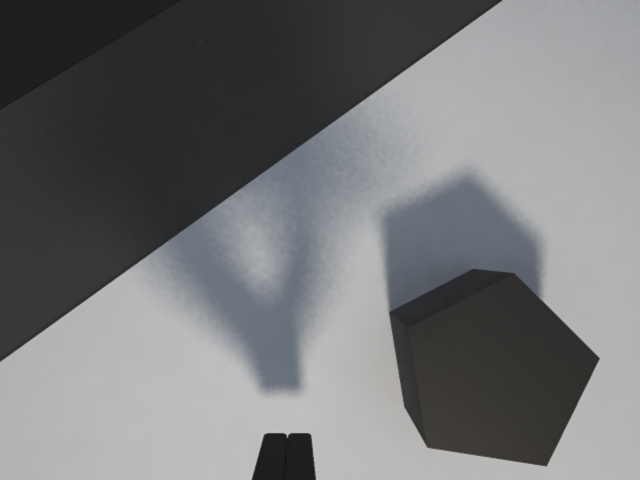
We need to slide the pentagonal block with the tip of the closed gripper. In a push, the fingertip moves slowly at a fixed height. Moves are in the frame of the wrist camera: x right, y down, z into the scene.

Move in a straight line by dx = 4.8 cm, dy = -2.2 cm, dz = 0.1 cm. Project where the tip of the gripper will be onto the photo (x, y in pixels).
(445, 385)

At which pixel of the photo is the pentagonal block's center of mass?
(478, 360)

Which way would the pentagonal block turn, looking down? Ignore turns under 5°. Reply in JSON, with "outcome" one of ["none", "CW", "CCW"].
{"outcome": "none"}
